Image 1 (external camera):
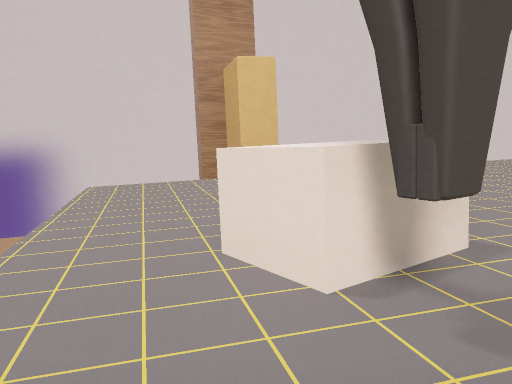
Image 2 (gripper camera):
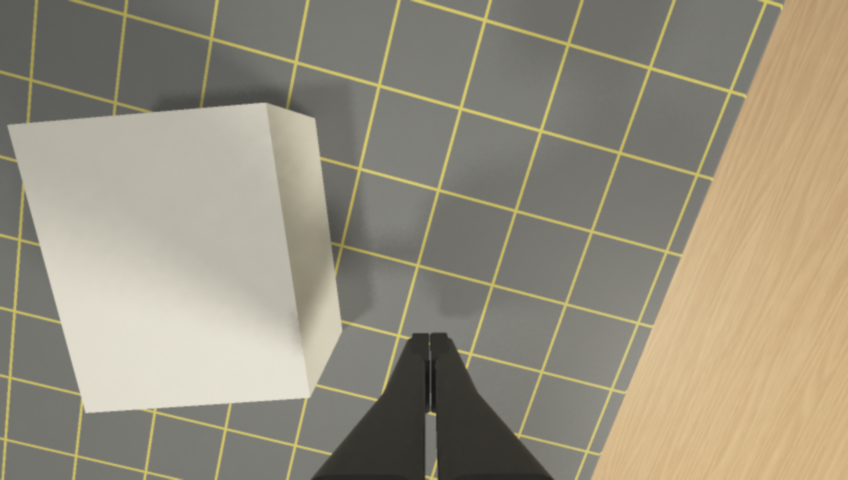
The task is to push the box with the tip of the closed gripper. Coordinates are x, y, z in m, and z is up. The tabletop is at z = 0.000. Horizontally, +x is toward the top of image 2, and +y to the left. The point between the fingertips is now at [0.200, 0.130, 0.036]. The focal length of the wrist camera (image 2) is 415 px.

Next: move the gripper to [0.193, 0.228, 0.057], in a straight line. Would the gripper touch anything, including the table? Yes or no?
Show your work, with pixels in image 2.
Path of the gripper's tip: [430, 356] to [90, 413]
Height above the table: 0.036 m to 0.057 m
After 0.030 m, a finger hits the box at [308, 397].
Answer: Yes

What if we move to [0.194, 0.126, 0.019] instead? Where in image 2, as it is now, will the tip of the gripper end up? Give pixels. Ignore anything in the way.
[439, 350]
